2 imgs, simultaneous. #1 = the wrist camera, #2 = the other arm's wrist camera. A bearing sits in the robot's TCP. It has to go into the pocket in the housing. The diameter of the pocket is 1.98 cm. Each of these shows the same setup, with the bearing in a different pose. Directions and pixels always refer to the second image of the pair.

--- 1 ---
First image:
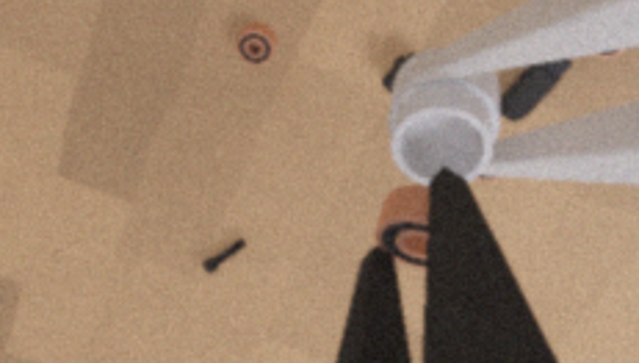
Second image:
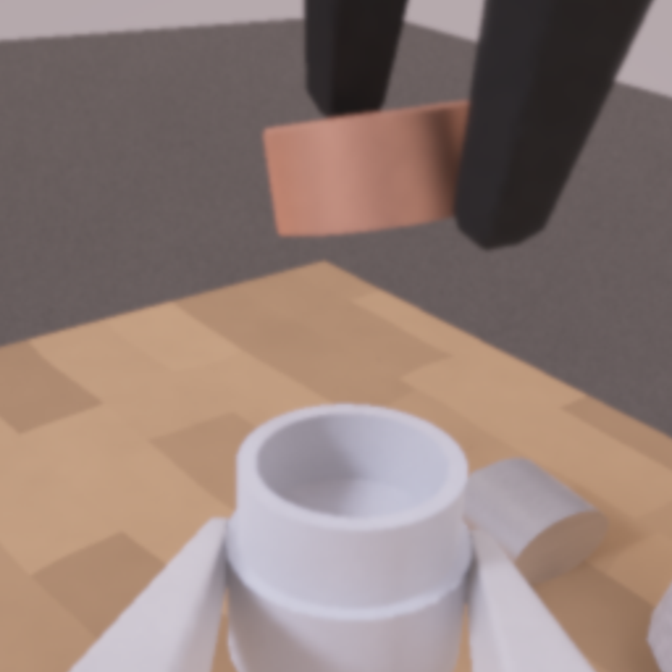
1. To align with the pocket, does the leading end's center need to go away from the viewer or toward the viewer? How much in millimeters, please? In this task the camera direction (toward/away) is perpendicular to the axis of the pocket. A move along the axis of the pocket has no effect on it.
1.3 mm toward

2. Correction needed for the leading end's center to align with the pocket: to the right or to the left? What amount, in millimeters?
2.0 mm left

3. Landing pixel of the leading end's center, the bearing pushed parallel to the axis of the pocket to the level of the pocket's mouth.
[372, 455]

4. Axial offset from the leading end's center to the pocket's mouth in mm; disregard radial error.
25.1 mm

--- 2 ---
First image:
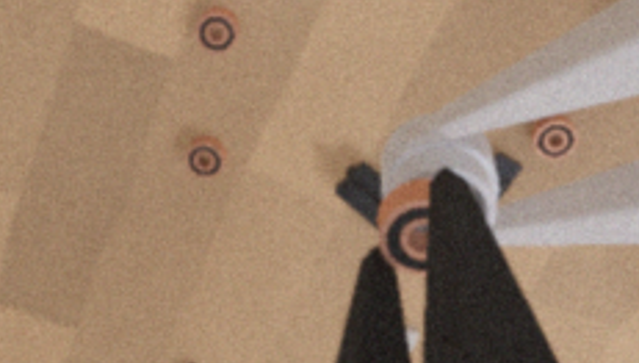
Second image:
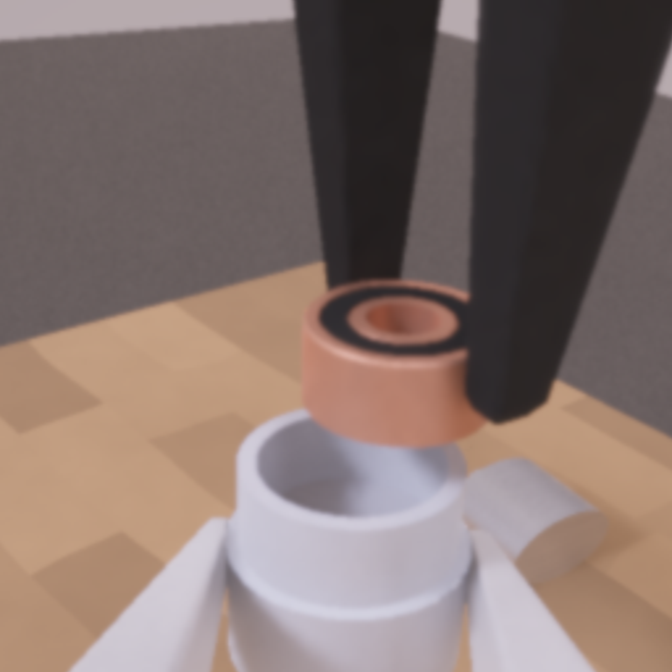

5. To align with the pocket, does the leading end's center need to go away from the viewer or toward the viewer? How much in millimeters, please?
3.5 mm toward

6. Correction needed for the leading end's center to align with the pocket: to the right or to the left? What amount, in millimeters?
4.2 mm left

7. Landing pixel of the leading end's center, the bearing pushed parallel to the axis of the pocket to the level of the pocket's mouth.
[393, 446]

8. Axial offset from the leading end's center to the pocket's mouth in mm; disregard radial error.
5.8 mm
